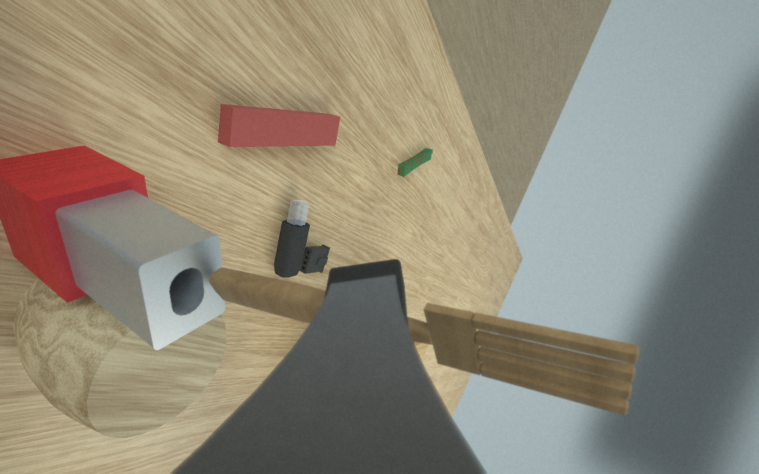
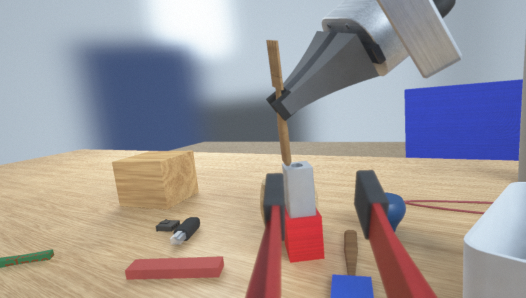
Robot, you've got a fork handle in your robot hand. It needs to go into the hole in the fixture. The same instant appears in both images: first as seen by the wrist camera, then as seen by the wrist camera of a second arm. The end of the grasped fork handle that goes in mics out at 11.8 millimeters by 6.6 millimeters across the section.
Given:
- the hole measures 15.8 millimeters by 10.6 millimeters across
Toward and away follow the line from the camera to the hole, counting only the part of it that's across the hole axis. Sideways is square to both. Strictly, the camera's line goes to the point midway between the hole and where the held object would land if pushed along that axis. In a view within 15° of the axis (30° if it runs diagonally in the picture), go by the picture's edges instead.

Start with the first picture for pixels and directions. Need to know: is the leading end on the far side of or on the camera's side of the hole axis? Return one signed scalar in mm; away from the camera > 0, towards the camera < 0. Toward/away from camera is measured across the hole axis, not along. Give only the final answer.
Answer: 5
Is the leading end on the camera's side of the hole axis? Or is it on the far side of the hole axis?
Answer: far side
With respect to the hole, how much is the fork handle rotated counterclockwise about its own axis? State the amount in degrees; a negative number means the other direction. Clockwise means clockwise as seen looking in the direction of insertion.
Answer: 17
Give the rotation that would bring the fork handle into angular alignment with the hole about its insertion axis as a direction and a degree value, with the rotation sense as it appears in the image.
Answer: clockwise 17 deg
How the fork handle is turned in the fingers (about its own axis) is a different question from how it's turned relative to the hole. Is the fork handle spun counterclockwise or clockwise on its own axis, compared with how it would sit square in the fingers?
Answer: counterclockwise
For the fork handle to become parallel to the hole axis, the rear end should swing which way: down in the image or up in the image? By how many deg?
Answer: 12 deg down
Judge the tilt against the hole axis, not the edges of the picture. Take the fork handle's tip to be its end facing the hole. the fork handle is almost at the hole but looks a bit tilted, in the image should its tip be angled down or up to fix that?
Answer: its tip should be angled up.
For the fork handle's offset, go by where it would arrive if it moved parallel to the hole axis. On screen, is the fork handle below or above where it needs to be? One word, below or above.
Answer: above
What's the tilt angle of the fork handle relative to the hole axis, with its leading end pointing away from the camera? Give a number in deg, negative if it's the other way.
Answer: 9
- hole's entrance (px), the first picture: (187, 292)
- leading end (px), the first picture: (216, 282)
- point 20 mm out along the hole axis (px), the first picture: (233, 322)
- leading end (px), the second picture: (287, 164)
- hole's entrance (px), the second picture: (296, 165)
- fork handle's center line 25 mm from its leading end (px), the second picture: (284, 139)
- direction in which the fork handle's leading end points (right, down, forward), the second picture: [0.14, 0.90, 0.41]
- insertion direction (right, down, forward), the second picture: [0.10, 0.98, 0.17]
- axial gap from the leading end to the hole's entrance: 2 mm
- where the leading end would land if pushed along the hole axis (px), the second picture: (287, 166)
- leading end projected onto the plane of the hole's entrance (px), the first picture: (212, 280)
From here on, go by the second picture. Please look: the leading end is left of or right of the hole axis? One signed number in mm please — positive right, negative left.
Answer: -9
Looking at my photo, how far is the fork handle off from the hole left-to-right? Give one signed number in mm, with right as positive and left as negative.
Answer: -9 mm
